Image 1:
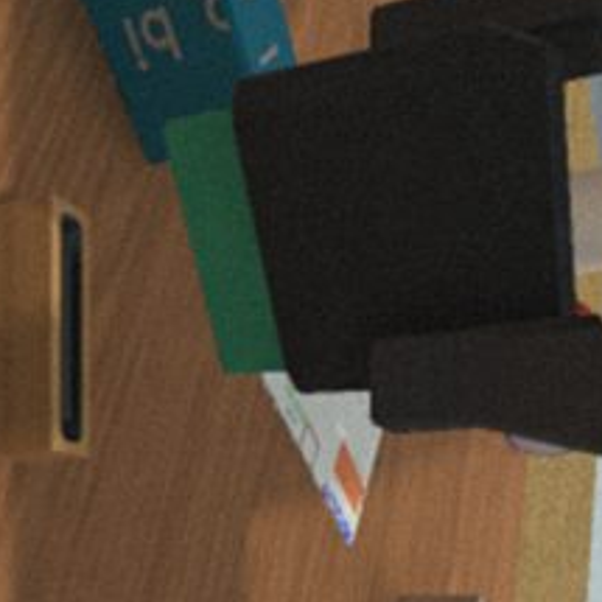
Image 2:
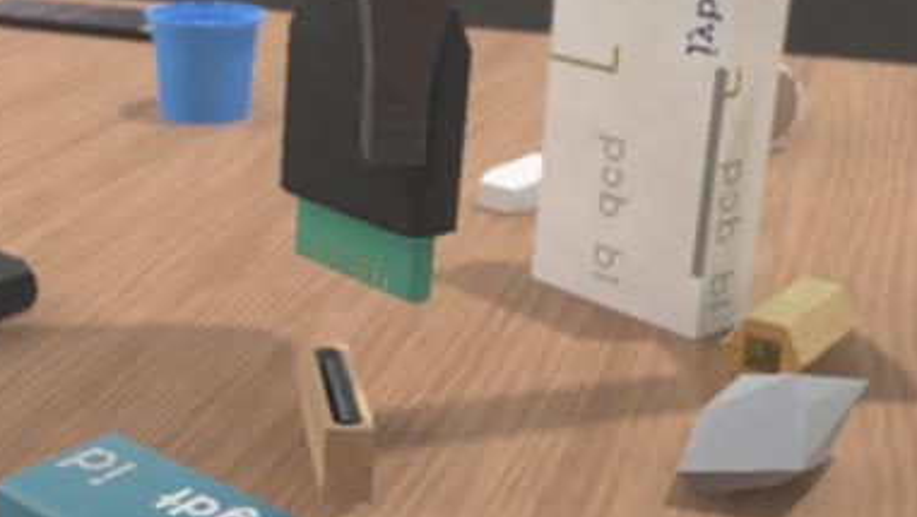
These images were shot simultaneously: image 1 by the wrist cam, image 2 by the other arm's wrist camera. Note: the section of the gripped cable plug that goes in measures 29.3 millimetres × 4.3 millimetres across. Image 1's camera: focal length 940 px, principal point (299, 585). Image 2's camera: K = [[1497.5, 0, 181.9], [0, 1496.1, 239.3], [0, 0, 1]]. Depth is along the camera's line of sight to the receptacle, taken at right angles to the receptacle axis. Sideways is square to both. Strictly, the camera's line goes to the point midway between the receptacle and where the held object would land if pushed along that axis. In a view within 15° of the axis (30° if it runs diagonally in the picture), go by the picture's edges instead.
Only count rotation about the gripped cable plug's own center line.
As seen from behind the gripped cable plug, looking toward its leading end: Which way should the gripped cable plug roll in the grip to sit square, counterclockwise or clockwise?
clockwise
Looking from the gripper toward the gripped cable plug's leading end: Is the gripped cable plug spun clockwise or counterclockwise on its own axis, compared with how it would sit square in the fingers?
counterclockwise
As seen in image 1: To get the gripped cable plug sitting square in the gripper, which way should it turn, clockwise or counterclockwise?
clockwise
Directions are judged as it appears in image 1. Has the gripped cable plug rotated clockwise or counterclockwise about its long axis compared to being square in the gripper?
counterclockwise
